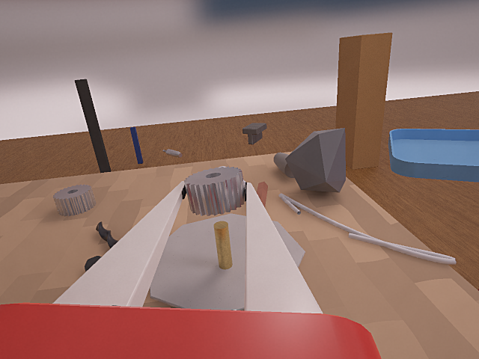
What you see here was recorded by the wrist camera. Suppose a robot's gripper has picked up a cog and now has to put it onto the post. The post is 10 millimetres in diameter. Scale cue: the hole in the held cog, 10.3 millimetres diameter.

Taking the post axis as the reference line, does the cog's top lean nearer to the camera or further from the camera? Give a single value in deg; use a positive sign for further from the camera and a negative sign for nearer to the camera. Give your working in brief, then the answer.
If it were straight, the cog would be seen about 63° from end-on
It's seen about 69° from end-on
Its top leans 69 - 63 = 6° further from the camera, so its leading end points nearer to the camera
=> 6
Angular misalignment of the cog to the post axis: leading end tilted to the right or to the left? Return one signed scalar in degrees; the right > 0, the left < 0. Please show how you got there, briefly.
Leading end at (218, 203)
10 mm back along its center line: (215, 189)
If it were straight, that would be at (216, 190)
The difference has a component of 1.0 px to the left
At about 1.54 px/mm, that's 1.0 / 1.54 = 0.6 mm
Its top leans asin(0.6 / 10) = 3° that way, so its leading end points to the right
=> 3
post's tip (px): (220, 224)
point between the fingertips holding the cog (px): (216, 184)
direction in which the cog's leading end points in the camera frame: [0.16, 0.94, 0.30]
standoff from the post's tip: 15.8 mm
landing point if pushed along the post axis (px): (221, 224)
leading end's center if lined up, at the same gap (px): (218, 204)
